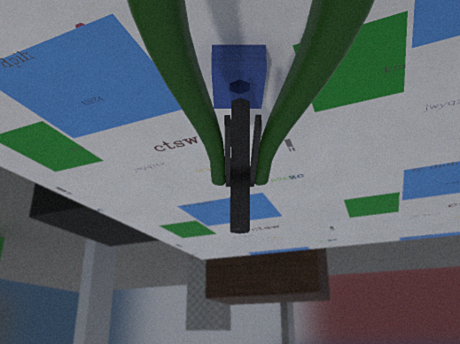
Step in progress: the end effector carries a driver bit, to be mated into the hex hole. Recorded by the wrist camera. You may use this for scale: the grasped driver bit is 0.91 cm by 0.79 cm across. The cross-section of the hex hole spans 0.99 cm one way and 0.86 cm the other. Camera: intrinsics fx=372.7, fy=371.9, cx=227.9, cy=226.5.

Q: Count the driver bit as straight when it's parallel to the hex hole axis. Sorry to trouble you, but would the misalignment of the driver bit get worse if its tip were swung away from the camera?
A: No

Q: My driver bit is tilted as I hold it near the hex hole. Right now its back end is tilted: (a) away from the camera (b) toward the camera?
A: a

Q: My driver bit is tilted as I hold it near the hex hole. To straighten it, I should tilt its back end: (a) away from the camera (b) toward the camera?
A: b
